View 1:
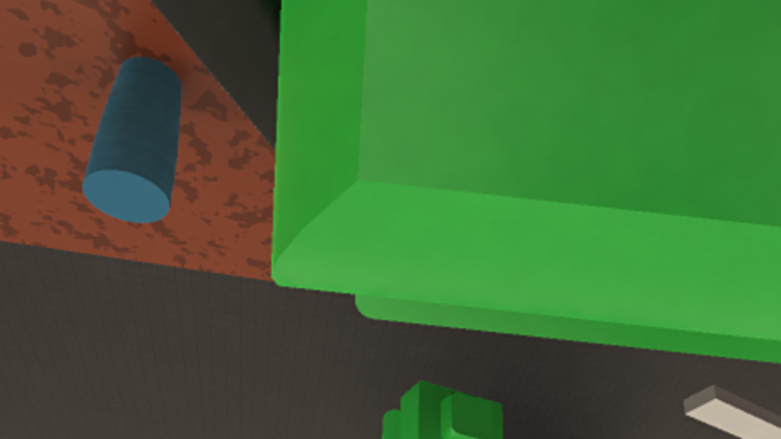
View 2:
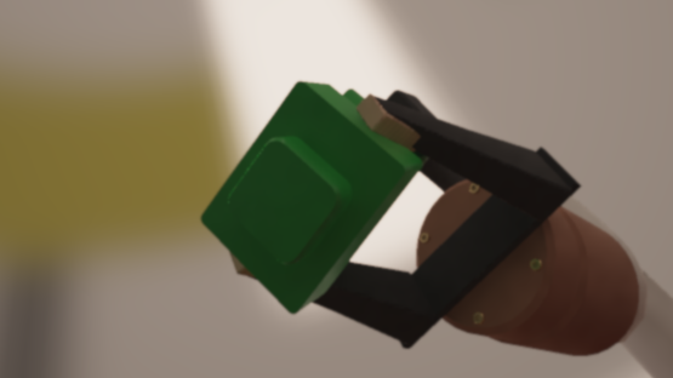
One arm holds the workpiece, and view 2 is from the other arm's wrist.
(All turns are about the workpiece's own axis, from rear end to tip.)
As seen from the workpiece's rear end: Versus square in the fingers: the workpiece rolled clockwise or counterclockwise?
Clockwise
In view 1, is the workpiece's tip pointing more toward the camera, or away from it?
Away
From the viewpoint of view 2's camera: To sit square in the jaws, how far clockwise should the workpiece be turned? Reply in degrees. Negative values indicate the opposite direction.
6
